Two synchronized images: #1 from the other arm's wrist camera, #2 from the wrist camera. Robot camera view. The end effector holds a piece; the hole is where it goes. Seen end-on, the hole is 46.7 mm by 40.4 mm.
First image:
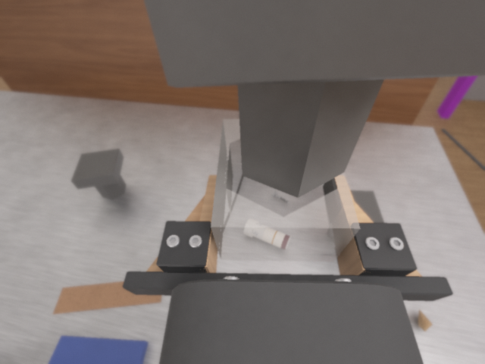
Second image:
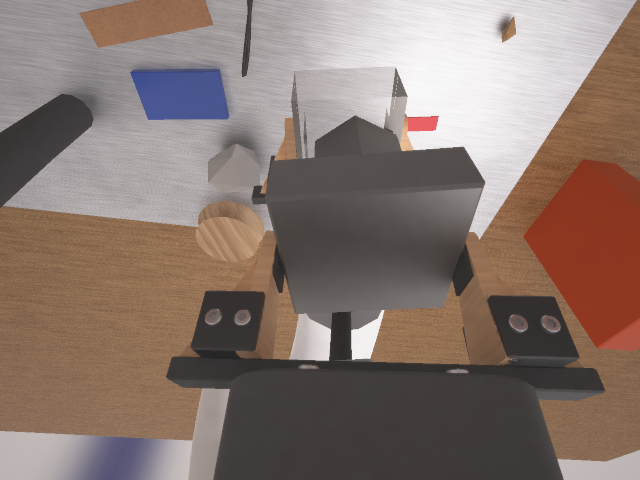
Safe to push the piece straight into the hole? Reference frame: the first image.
Not yet. Tilt the piece's tail end 2.8 degrees to the near side, pivoting on its leading end. Roll it 2.6 degrees clockwise, as seen from its tail end. Move the piece 3.1 mm left and 1.8 mm to the near side. Then guide it straight in.
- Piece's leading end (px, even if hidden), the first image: (288, 155)
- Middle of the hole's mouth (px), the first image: (279, 164)
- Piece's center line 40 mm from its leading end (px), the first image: (306, 43)
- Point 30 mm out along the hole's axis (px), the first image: (288, 97)
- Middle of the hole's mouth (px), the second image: (347, 155)
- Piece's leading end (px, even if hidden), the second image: (355, 157)
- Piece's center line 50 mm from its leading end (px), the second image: (365, 231)
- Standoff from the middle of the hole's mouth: 3.7 mm
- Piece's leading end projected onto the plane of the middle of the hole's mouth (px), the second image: (354, 152)
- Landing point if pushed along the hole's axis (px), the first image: (287, 161)
